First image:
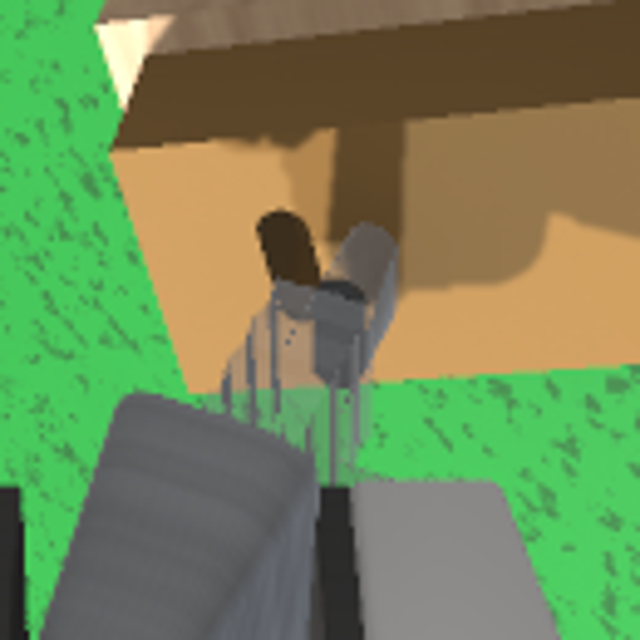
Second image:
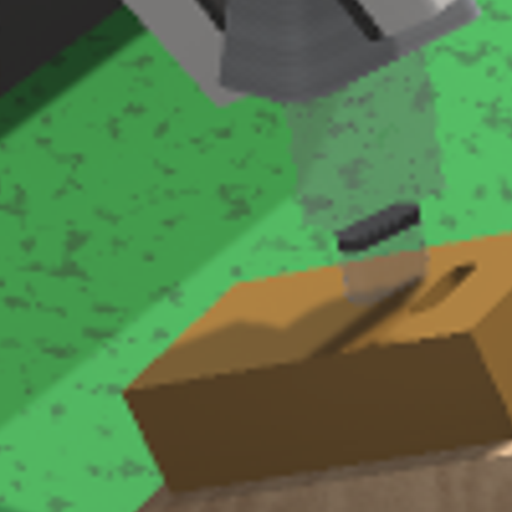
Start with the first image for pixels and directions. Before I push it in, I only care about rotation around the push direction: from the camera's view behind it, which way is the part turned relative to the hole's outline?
Clockwise
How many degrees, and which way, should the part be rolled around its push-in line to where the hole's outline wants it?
14° counterclockwise.
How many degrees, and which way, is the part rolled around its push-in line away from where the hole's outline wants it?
14° clockwise.
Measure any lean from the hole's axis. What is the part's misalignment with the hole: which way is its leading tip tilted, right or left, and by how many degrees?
Right, 13 degrees
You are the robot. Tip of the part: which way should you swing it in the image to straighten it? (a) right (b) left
b
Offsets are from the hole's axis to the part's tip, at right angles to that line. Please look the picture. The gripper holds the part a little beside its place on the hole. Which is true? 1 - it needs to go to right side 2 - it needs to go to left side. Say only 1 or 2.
2
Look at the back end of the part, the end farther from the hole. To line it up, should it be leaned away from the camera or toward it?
Toward it
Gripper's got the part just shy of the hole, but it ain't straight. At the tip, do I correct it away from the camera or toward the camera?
Away
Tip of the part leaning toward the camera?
Yes
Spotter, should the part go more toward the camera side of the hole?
No
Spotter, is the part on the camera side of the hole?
Yes
